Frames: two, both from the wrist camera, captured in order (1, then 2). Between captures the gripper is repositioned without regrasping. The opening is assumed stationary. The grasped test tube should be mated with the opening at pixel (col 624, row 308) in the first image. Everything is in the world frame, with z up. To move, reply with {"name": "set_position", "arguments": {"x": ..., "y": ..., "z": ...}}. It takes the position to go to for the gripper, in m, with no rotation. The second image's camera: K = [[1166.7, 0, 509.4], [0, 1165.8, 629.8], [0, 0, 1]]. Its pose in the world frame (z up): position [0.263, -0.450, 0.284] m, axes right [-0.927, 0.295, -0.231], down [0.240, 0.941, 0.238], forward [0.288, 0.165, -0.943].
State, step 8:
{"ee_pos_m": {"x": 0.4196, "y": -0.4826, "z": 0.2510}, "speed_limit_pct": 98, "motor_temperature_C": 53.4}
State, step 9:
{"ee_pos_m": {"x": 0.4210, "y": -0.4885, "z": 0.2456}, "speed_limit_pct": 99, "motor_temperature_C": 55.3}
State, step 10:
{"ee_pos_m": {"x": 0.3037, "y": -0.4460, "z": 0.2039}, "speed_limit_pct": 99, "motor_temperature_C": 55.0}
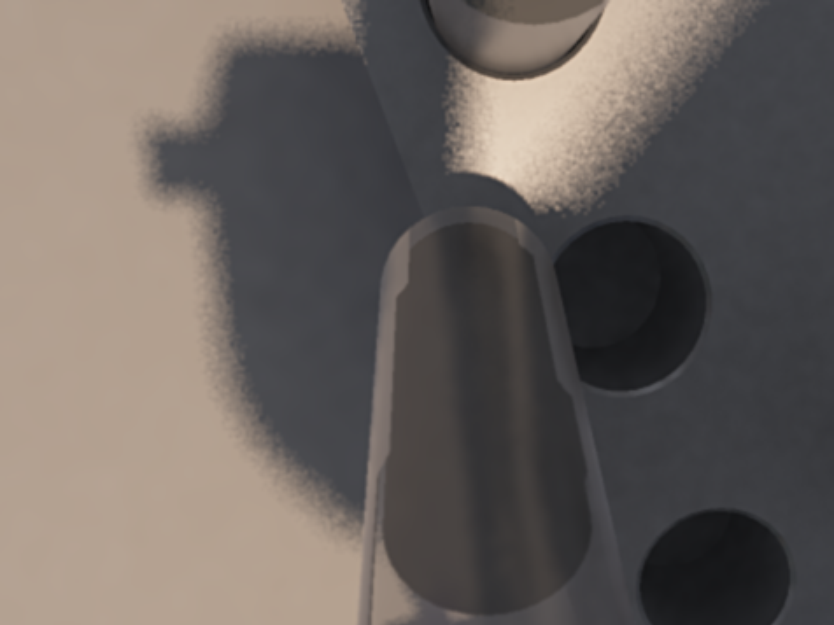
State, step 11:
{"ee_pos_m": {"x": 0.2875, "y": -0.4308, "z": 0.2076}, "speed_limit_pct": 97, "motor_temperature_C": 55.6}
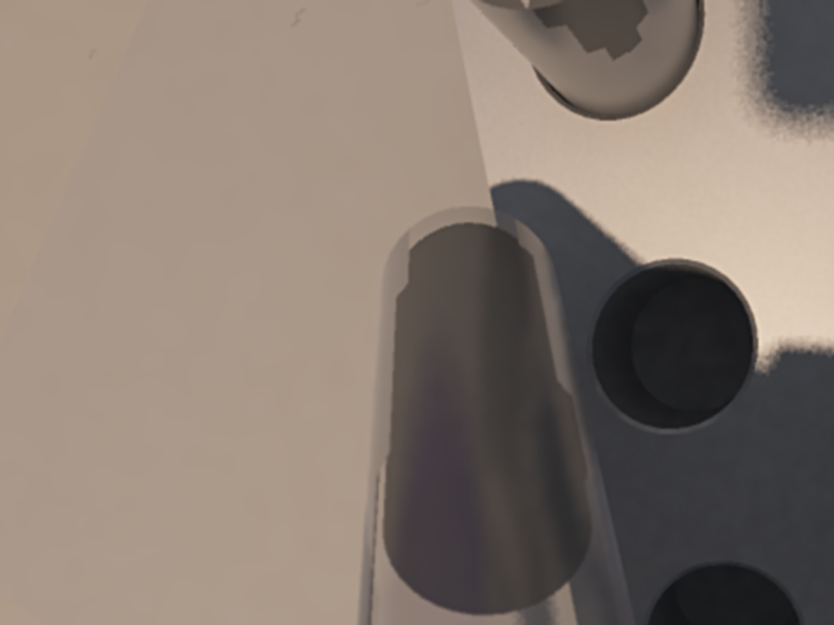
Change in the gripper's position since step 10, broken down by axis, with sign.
{"x": -0.0162, "y": 0.0152, "z": 0.0037}
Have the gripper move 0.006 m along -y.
{"name": "set_position", "arguments": {"x": 0.2875, "y": -0.4368, "z": 0.2076}}
